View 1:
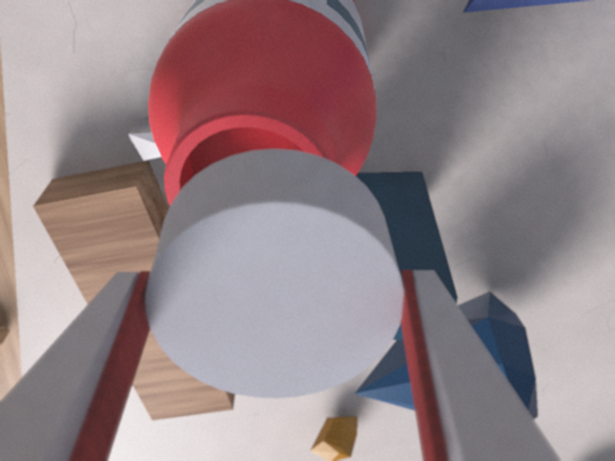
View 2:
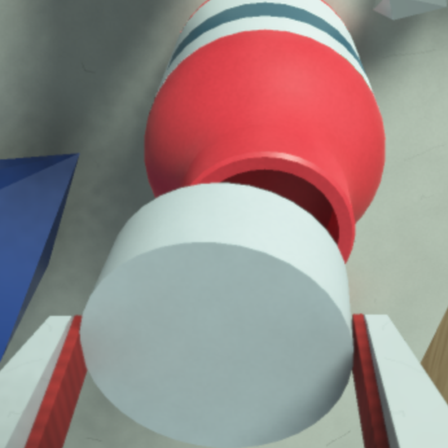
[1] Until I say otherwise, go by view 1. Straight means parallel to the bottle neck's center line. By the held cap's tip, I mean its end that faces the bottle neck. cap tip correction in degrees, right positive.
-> 3
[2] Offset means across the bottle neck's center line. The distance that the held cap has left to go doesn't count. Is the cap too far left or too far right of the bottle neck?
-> right
